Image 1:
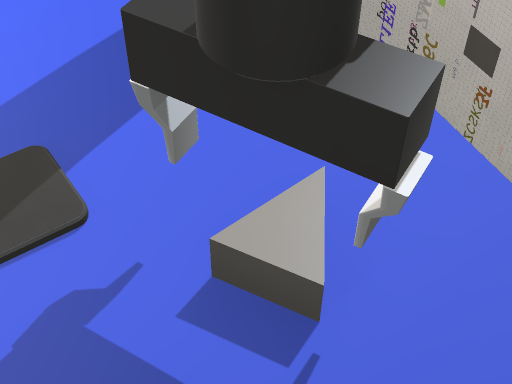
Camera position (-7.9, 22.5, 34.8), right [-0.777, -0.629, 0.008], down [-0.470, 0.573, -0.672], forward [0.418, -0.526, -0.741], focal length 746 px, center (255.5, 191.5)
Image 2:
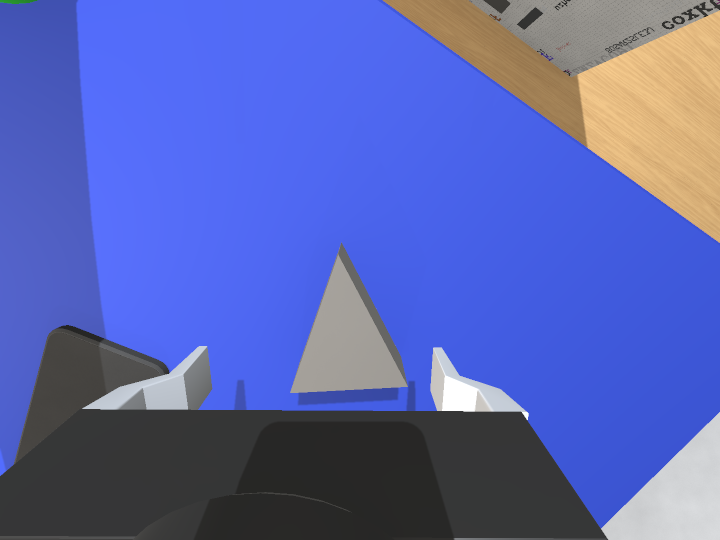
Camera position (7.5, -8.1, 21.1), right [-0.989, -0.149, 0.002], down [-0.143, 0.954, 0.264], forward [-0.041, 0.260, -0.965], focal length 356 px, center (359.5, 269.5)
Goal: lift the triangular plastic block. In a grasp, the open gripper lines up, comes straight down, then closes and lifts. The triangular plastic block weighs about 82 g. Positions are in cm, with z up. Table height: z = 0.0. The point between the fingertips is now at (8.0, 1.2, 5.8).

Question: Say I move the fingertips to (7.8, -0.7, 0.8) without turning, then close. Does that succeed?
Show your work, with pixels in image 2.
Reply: Open fingertips: (247, 297) and (424, 298)
Their height above the table: 0.8 cm
Way in: clear.
The fingers overlap it by 2.6 cm from their tips.
Width at the pads: 3.6 cm
Once gripped, the pads press on it about 25° from head-on.
Weight: about 82 g
Center of mass: (346, 334), 1.9 cm horizontally from the middle of where it's gripped
The pads can hold that.
Answer: Yes

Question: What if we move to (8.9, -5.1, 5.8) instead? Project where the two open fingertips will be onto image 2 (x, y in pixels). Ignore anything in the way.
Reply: (195, 236) and (441, 237)

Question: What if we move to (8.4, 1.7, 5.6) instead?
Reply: (203, 373) and (420, 374)

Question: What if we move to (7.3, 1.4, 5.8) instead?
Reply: (224, 372) and (445, 373)

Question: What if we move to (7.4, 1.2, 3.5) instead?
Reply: (238, 346) and (435, 347)

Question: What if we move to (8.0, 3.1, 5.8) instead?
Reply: (208, 401) and (424, 403)

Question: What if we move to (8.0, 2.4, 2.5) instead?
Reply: (232, 355) and (416, 356)
